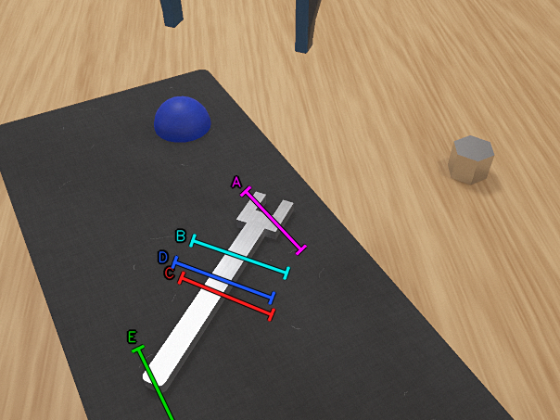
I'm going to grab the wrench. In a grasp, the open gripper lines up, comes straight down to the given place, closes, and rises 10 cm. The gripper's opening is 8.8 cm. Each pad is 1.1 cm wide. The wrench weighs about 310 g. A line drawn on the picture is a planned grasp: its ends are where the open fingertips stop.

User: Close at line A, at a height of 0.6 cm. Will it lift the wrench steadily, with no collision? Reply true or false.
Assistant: false
